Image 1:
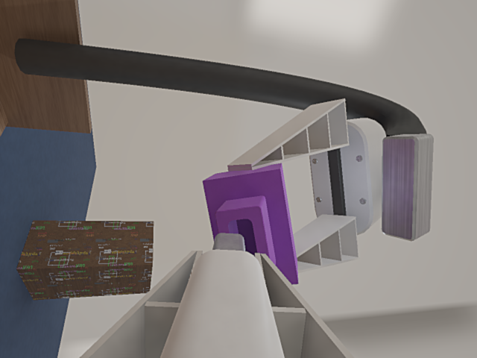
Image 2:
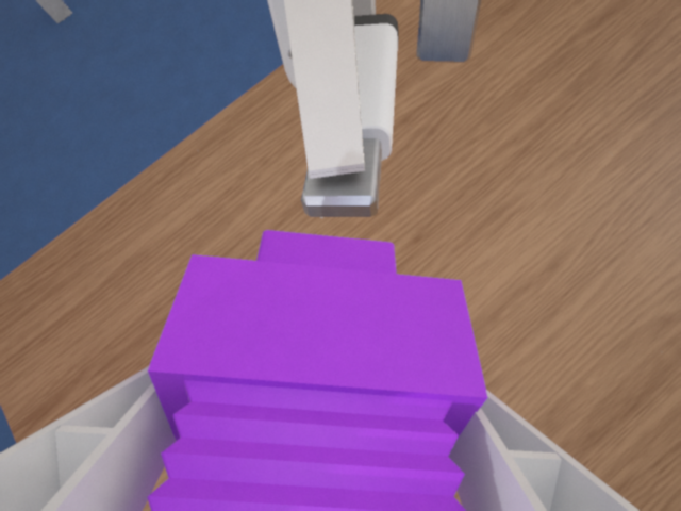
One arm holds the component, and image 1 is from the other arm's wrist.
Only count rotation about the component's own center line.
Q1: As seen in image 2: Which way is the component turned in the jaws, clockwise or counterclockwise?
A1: Clockwise
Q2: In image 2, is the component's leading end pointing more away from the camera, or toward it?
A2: Away
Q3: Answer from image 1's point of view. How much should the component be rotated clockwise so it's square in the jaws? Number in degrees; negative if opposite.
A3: 2
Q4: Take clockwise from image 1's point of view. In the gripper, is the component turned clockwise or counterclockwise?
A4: Counterclockwise
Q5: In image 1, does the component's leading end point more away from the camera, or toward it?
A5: Toward
